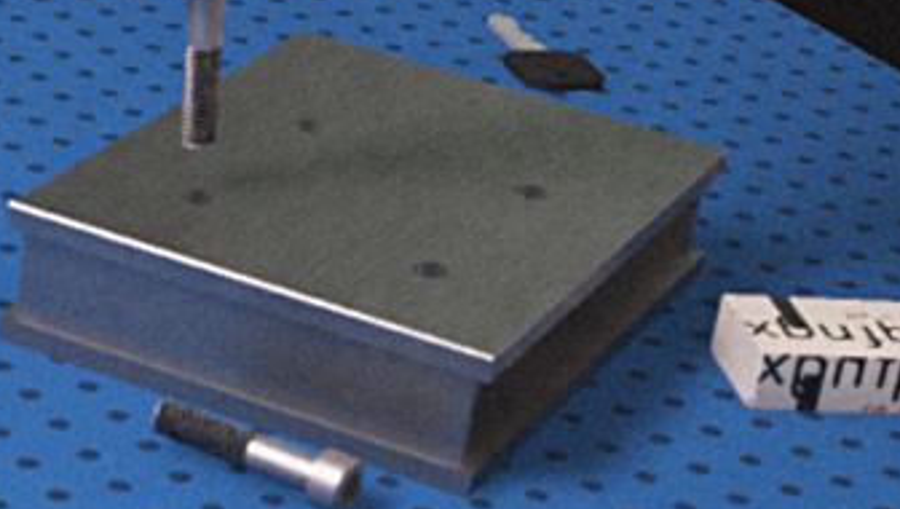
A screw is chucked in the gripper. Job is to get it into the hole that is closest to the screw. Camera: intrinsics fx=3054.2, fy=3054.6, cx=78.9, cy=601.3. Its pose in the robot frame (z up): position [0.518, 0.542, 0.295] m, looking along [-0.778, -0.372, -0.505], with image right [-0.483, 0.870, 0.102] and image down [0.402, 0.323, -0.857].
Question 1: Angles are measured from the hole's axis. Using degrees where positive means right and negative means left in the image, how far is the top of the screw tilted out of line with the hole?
-3°

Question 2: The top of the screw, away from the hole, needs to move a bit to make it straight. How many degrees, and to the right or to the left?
3° to the right

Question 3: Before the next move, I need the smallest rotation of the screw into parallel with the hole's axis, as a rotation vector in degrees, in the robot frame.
[-4, 0, 0]

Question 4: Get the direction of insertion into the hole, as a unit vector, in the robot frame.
[0.00, 0.00, -1.00]

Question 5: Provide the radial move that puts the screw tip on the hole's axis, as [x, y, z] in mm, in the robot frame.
[3.4, 3.6, 0.0]

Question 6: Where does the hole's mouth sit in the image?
(199, 197)

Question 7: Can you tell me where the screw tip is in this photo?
(197, 143)

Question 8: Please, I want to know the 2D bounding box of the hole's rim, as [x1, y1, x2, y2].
[180, 189, 219, 205]

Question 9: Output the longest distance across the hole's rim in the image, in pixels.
39

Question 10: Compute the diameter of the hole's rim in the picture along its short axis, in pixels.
15

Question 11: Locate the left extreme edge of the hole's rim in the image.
(179, 194)

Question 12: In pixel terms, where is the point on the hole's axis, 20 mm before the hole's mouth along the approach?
(210, 112)

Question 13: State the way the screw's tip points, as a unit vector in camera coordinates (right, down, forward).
[-0.05, 0.88, 0.48]

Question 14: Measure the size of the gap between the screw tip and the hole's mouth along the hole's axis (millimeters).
10.8

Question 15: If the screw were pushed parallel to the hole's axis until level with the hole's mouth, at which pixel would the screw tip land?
(191, 188)

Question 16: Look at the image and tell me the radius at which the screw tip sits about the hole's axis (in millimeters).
5.0
